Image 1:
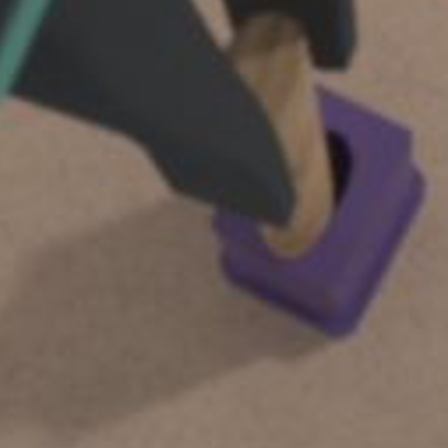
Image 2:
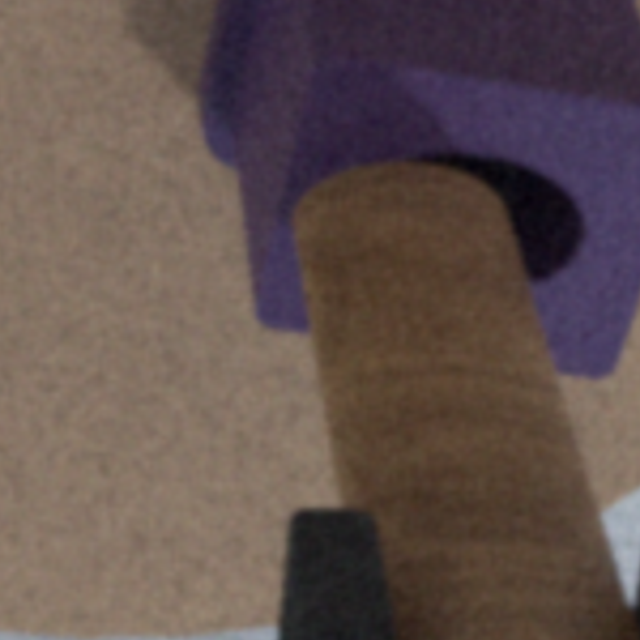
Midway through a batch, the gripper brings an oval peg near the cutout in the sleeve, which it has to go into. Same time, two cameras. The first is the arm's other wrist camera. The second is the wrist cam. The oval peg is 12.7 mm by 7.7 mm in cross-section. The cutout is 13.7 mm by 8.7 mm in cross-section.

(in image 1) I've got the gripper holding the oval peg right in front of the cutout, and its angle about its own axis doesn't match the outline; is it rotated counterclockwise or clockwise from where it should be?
It's rotated 8° counterclockwise from where it should be.
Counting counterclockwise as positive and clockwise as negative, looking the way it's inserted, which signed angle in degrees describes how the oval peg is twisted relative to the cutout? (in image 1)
8°
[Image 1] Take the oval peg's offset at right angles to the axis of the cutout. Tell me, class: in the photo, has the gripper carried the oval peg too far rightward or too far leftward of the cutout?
It has carried it too far leftward.
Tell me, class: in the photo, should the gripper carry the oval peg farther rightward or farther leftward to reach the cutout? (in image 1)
It should carry it farther rightward.
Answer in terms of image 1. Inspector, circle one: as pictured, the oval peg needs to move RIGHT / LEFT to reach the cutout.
Right
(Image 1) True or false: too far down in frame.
True
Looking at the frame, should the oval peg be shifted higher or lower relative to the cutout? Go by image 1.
Higher
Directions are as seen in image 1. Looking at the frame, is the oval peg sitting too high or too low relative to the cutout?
Too low
